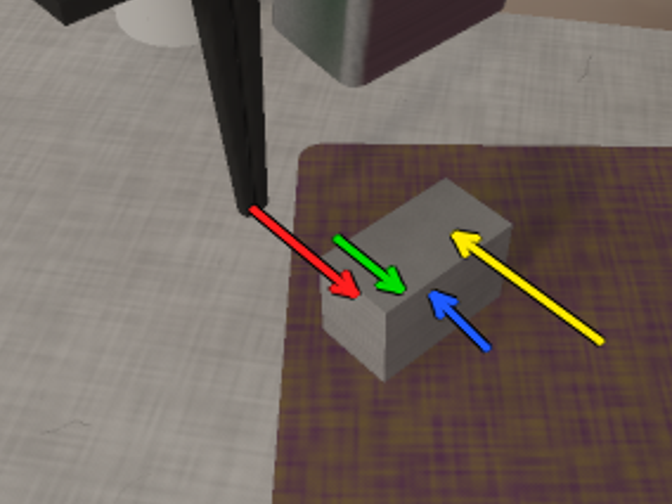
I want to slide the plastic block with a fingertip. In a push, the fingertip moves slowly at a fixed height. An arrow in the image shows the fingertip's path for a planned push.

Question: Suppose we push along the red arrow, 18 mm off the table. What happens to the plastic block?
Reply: It slides, and turns counterclockwise by about 15° (seen from above).
